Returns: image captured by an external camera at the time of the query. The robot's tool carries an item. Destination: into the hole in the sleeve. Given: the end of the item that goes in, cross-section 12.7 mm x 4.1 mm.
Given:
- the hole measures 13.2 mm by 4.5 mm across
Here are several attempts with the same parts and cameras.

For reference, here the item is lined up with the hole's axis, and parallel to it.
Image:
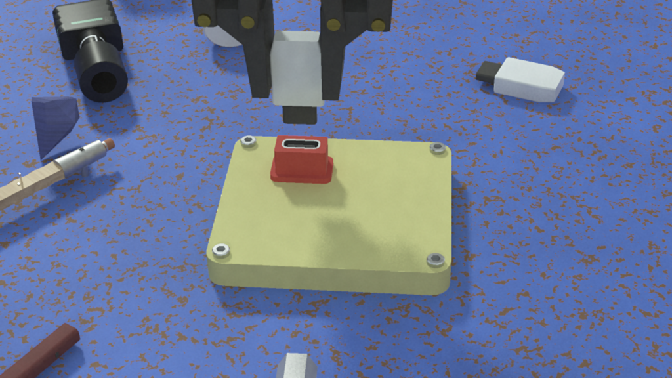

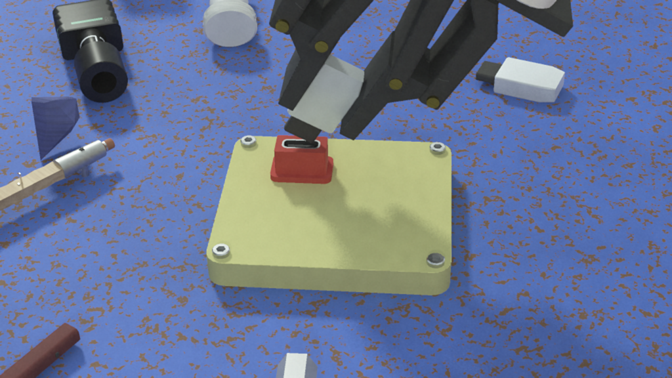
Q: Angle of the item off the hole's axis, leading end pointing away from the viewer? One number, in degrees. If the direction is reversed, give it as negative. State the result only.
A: 8.8
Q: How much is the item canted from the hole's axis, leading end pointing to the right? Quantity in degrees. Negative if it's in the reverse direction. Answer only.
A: -28.6
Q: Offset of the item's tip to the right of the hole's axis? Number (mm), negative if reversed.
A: -0.7
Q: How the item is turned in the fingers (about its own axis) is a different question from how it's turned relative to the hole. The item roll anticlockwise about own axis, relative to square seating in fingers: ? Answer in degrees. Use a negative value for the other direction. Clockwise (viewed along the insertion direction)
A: 1.0
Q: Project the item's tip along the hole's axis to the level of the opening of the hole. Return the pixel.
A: [299, 141]

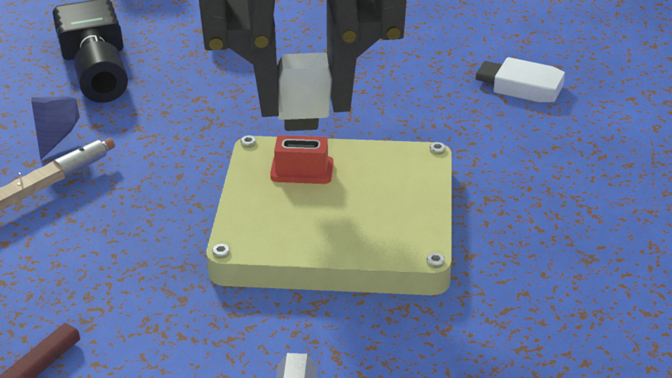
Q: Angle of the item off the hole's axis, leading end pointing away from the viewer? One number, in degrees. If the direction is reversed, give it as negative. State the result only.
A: 17.1
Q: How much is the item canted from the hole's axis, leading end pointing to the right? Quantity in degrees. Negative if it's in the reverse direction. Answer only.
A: -3.5
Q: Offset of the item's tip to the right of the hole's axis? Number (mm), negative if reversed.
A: 0.3
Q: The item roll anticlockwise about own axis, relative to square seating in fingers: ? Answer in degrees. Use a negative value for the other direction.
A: -0.2
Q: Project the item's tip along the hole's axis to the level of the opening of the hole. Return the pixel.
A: [302, 146]

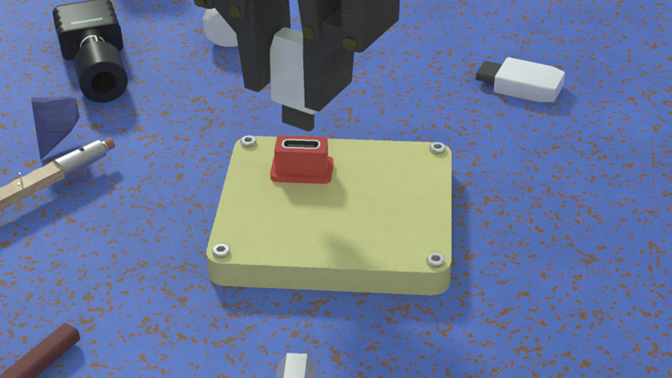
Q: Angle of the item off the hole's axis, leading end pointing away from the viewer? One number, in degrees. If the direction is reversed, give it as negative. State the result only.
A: -0.9
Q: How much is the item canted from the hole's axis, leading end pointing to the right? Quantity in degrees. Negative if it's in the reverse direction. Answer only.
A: -2.0
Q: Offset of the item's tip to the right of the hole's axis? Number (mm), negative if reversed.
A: -0.8
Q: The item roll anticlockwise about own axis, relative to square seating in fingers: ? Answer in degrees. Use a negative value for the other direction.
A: 0.0
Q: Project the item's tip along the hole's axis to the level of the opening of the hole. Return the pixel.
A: [299, 155]

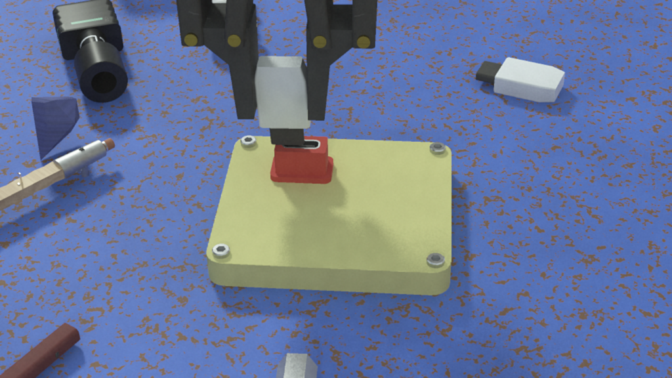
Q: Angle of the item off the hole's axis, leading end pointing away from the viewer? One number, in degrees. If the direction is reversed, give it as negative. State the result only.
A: 2.4
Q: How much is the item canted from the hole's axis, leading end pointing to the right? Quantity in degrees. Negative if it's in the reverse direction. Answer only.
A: 2.3
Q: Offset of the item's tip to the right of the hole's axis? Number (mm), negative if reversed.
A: -5.0
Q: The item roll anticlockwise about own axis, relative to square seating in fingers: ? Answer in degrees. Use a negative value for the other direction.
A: -3.2
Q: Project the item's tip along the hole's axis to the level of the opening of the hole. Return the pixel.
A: [287, 143]

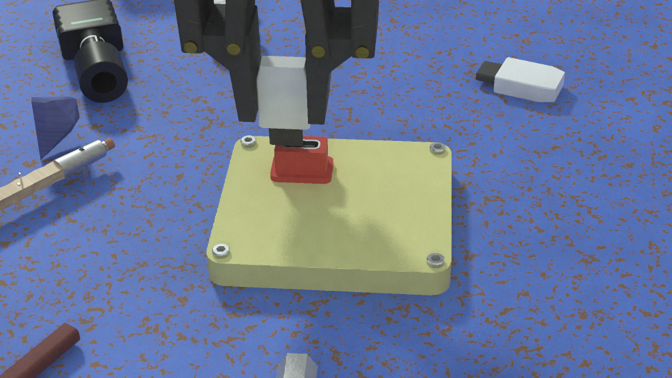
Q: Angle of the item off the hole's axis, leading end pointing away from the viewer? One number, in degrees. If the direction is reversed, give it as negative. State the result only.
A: 2.2
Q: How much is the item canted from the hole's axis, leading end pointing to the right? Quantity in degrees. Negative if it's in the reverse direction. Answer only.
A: -0.4
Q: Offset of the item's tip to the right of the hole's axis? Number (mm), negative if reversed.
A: -5.6
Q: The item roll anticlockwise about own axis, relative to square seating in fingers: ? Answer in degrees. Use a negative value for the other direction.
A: 0.0
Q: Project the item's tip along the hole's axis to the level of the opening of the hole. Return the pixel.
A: [286, 143]

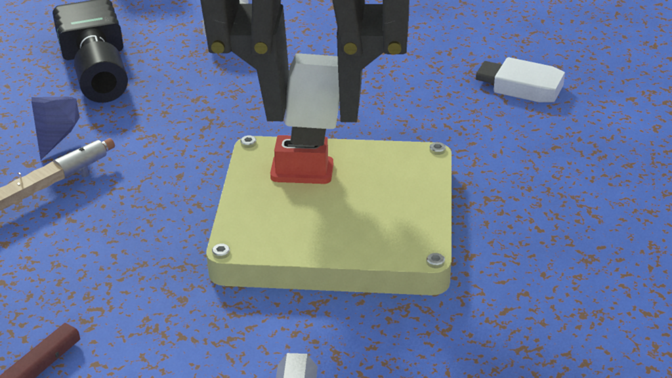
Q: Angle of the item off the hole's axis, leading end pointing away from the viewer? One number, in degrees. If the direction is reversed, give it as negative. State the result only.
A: 0.7
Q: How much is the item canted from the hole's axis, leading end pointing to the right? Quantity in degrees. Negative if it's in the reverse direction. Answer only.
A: -7.6
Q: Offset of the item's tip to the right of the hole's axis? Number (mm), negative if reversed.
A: 2.3
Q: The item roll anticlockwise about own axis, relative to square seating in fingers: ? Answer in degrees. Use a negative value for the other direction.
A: 7.8
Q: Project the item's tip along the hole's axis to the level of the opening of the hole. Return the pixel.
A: [307, 145]

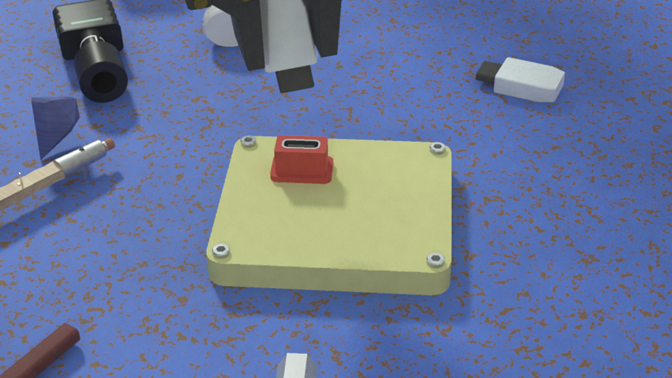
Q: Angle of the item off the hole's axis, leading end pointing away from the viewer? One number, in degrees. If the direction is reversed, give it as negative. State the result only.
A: -11.1
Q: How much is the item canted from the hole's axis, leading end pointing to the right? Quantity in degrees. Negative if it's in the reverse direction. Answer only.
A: 9.9
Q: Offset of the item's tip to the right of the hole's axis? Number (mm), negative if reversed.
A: -0.6
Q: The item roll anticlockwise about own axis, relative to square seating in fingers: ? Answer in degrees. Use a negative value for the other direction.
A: -14.6
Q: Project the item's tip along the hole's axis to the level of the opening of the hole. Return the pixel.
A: [299, 150]
